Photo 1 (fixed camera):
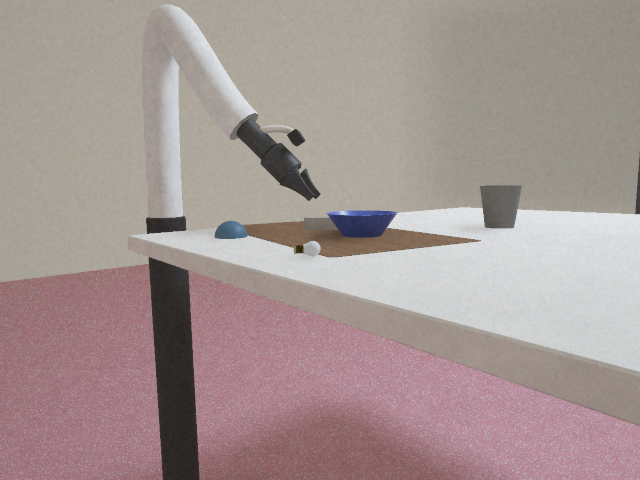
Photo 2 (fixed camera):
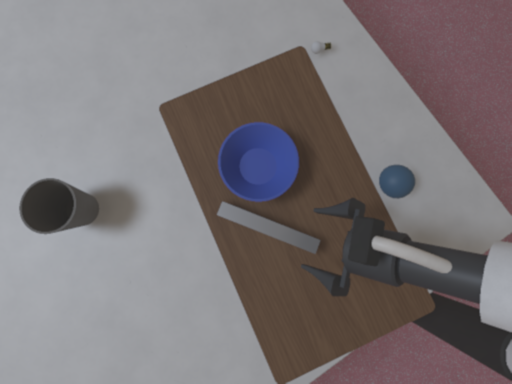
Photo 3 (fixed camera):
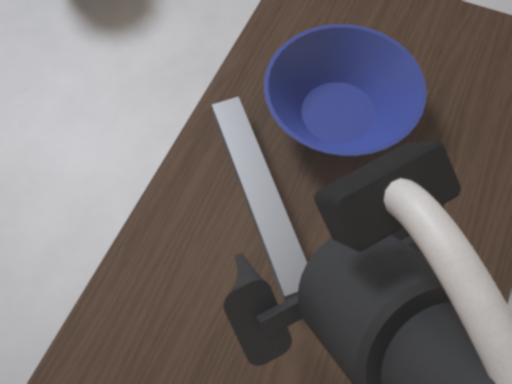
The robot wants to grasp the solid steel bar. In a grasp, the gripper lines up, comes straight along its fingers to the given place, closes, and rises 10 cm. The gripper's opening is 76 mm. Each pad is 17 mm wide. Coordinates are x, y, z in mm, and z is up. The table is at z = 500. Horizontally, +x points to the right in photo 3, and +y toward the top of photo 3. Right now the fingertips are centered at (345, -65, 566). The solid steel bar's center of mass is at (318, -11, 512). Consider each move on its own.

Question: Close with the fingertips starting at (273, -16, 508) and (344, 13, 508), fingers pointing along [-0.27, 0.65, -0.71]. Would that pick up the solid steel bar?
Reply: Yes

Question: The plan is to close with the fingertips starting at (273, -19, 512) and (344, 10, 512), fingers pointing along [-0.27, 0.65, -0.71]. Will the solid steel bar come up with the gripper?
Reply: Yes.

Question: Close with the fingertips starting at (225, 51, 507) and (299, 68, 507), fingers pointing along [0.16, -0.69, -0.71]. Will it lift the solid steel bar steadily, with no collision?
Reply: No.
